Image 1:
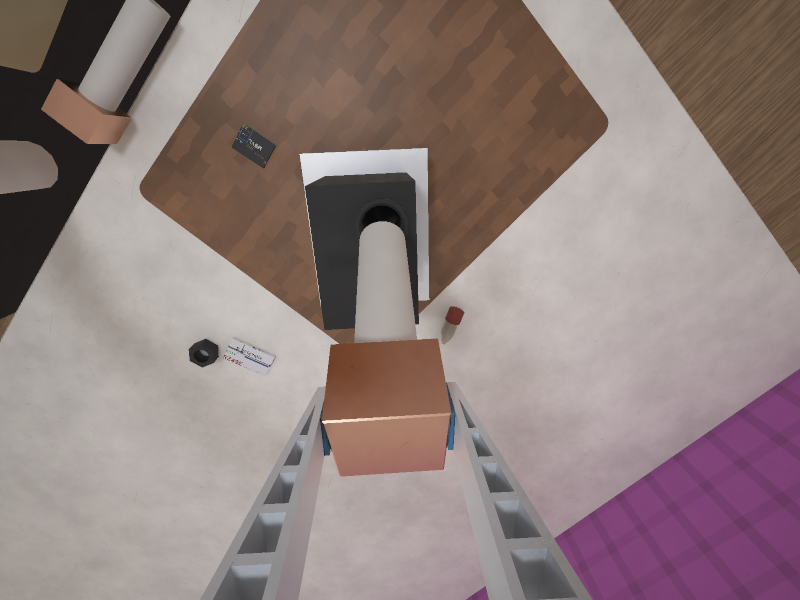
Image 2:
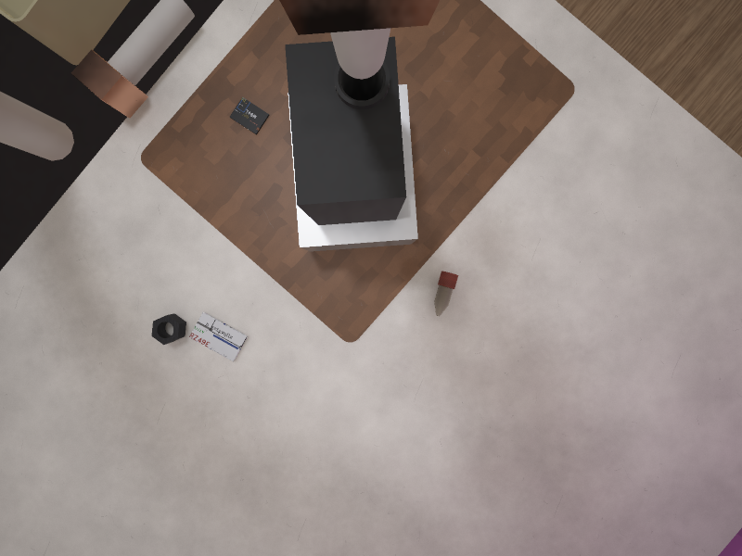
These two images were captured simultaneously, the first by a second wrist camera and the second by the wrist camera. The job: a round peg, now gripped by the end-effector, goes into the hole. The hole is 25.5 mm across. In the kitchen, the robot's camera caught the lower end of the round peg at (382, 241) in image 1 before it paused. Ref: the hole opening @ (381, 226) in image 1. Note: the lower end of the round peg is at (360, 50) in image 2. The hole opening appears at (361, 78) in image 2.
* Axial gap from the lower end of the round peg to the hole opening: 28.3 mm
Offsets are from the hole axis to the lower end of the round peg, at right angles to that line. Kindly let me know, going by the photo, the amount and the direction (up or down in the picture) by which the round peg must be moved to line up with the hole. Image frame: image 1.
Up, 2.7 mm
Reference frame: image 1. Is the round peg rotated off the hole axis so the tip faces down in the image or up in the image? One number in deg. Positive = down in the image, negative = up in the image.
-19
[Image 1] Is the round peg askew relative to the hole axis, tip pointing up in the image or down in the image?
Up
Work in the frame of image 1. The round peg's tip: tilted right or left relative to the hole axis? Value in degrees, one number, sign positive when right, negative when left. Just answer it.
0
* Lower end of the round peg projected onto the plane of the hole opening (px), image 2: (362, 82)
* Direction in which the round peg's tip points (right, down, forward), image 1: [-0.05, -0.67, 0.74]
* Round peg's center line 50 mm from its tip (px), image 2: (359, 10)
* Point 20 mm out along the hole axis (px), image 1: (382, 233)
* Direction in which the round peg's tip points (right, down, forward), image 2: [-0.02, -0.34, 0.94]
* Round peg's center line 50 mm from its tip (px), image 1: (384, 302)
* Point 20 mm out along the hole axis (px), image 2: (360, 56)
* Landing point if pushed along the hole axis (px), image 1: (382, 230)
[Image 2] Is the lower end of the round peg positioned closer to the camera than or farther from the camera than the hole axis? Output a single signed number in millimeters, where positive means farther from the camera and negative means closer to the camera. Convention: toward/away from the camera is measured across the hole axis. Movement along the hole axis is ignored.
-2.7
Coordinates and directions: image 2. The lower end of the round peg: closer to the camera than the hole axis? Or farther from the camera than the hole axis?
Closer
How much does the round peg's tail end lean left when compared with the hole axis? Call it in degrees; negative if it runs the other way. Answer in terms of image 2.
0
